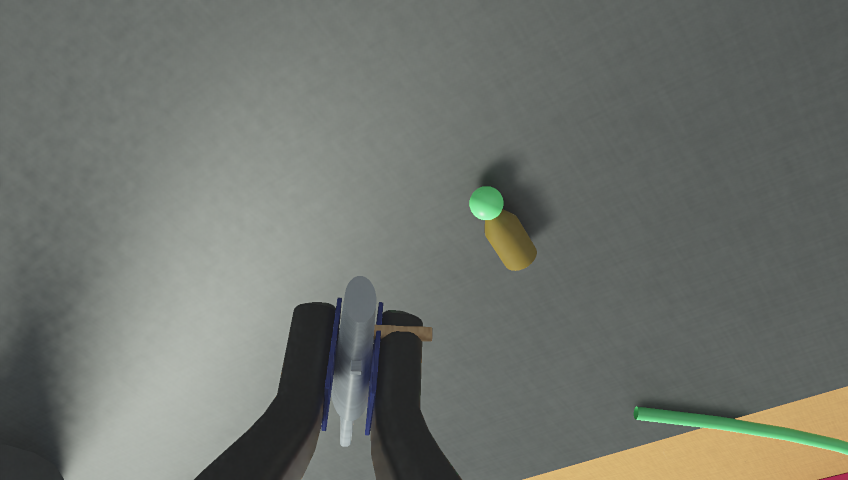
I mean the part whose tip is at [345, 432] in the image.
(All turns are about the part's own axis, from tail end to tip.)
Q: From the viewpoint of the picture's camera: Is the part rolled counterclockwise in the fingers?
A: yes
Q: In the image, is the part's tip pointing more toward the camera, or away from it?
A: away
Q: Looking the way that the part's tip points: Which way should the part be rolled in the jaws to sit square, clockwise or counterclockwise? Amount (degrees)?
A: clockwise, 5 deg
